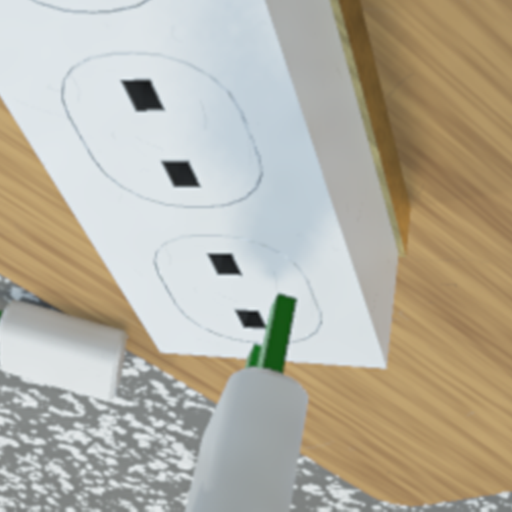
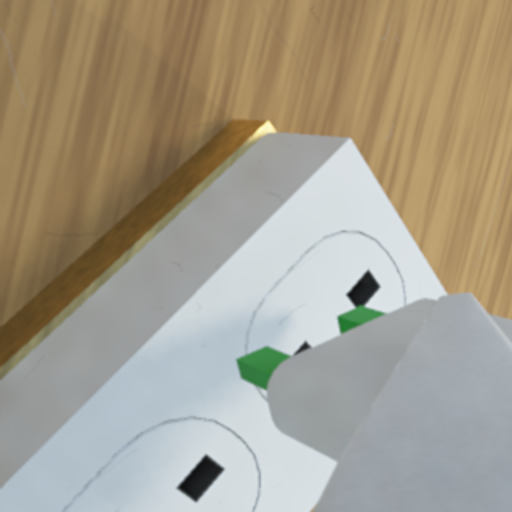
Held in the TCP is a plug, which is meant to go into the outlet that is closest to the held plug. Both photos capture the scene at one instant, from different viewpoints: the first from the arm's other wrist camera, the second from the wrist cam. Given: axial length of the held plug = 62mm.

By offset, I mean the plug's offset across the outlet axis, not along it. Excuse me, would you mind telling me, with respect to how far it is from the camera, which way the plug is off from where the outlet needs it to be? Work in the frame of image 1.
Too near the camera
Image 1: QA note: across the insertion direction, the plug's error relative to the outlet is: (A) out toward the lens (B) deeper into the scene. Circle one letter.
A
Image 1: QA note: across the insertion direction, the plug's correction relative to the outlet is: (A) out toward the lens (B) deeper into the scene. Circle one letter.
B
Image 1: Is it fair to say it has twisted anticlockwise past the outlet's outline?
No
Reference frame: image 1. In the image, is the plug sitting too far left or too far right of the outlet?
Right
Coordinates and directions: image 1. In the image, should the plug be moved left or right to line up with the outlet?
Left
